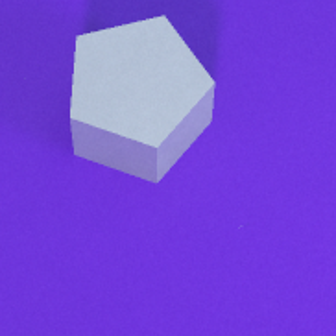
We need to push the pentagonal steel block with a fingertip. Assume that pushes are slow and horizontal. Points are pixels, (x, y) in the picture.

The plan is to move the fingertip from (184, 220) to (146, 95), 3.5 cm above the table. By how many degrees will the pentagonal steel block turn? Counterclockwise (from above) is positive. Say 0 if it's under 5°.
0
